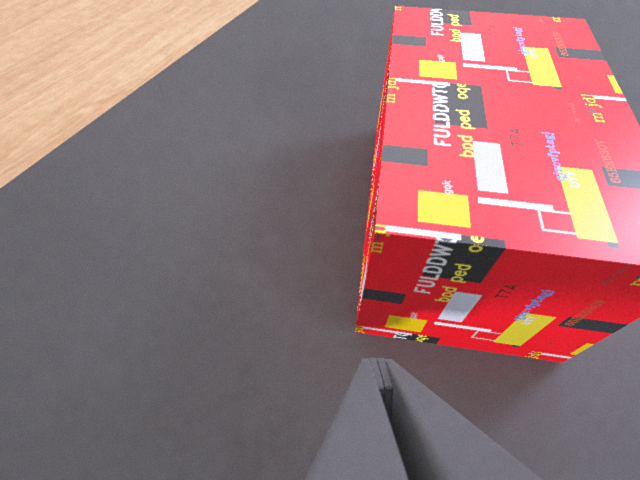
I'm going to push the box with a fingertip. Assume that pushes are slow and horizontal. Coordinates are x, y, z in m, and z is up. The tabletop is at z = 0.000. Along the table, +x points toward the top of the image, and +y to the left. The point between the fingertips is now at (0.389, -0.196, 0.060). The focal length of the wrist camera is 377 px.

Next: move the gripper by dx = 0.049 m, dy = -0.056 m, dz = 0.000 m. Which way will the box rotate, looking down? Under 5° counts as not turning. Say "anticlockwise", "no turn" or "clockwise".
anticlockwise

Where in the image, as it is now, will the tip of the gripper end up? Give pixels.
(508, 254)

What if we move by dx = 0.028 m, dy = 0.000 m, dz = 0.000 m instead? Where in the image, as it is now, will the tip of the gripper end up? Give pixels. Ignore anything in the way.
(368, 302)

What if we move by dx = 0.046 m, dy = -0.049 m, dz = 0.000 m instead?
(491, 260)

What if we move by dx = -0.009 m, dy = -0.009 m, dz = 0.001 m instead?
(407, 414)

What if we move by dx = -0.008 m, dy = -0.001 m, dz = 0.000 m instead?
(379, 408)

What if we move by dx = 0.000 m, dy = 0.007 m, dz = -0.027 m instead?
(349, 401)

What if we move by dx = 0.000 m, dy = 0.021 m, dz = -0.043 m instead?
(311, 410)

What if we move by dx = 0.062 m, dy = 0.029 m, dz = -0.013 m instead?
(294, 245)
